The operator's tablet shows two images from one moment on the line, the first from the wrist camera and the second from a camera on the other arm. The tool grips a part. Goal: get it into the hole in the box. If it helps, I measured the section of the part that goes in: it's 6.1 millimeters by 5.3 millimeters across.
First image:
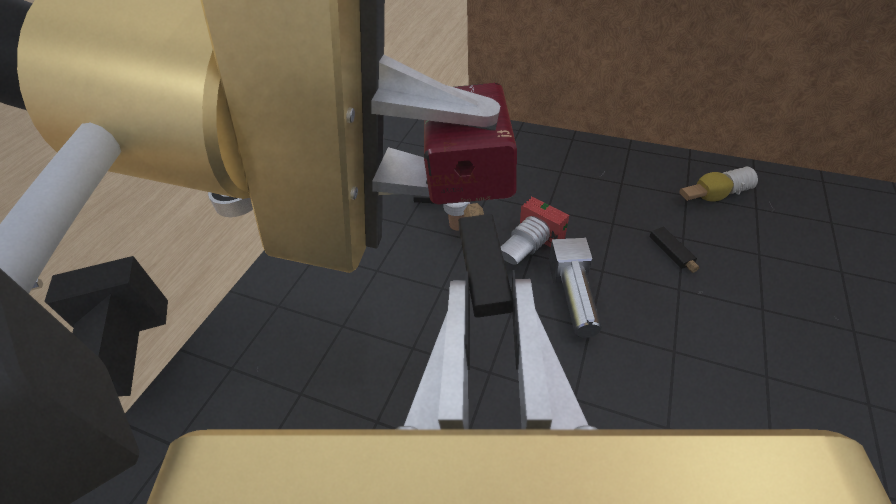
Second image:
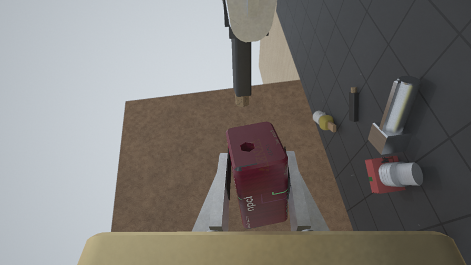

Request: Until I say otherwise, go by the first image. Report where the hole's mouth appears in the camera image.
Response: [464, 168]

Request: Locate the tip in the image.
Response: [473, 209]

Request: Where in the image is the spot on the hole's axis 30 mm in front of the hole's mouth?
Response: [469, 225]

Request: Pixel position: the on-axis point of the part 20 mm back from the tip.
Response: [483, 257]

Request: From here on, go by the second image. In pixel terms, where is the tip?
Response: [242, 104]

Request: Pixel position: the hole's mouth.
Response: [247, 146]

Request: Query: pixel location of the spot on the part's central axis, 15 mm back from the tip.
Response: [241, 69]

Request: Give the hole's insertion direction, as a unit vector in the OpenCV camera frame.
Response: [0.12, 0.79, 0.60]

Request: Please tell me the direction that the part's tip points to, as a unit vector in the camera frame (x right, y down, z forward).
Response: [0.03, 0.85, 0.53]

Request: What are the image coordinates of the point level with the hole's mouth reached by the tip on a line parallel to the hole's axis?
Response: [247, 144]

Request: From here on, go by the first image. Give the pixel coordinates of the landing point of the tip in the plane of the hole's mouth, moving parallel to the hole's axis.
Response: [468, 168]

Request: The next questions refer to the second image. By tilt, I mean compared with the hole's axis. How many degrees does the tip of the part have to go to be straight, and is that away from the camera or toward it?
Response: 5°, away from the camera

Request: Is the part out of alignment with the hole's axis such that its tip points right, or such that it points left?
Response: Left

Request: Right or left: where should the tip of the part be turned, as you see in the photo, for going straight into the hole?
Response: right

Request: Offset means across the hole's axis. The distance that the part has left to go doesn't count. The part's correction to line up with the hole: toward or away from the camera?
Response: Toward

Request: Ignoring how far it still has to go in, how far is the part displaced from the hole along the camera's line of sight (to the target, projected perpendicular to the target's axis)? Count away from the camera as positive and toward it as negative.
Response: +1.5 mm
